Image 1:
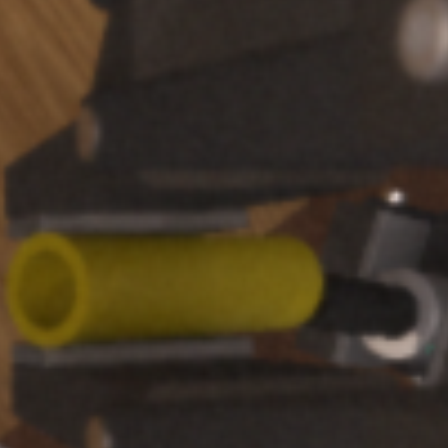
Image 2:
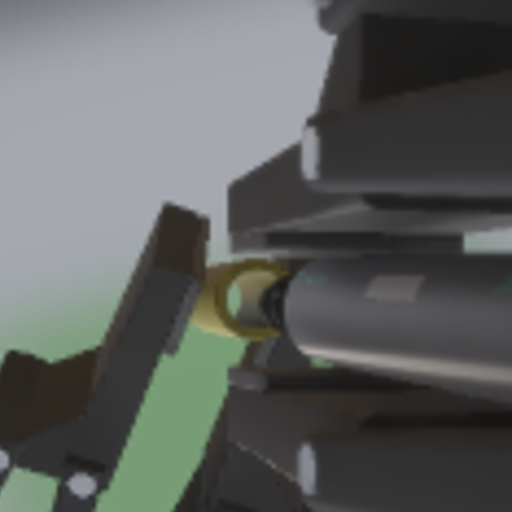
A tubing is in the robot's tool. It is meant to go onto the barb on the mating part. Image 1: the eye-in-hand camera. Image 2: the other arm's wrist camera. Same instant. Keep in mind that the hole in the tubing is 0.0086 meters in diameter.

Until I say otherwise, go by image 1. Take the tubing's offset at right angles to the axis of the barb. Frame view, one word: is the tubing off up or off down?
up
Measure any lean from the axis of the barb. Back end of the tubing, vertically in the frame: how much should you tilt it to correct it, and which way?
6.5°, up
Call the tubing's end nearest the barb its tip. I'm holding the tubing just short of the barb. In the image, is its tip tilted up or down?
Up
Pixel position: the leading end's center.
[282, 282]
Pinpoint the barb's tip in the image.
[309, 299]
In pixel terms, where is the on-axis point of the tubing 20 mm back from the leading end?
[187, 285]
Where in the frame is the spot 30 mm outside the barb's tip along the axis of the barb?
[170, 277]
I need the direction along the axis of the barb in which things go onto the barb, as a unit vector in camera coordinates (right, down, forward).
[0.68, 0.08, 0.73]
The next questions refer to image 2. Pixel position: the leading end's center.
[256, 299]
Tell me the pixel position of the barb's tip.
[280, 304]
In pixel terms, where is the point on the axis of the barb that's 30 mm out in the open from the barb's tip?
[227, 299]
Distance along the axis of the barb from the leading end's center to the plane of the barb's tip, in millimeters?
6.4 mm
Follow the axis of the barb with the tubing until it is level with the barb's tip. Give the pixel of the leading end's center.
[269, 300]
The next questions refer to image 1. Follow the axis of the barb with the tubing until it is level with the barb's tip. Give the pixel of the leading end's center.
[309, 286]
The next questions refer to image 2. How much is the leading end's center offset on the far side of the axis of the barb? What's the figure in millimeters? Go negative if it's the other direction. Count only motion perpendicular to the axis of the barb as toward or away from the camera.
-1.7
